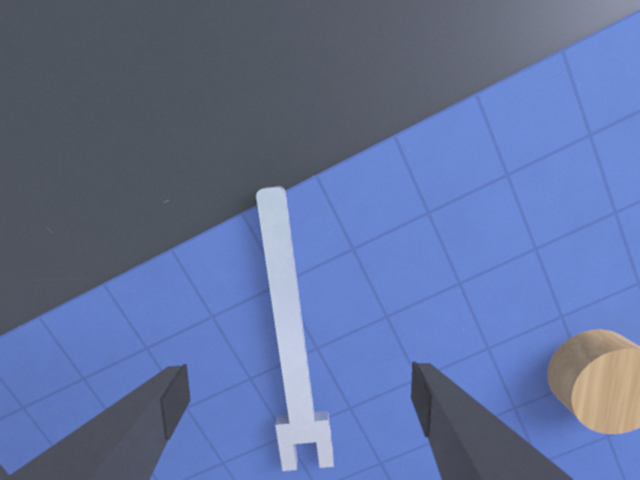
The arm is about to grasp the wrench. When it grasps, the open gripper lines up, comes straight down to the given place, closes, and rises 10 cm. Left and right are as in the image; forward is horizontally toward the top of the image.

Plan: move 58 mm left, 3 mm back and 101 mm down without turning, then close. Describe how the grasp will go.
A finger hits the wrench on the way in.
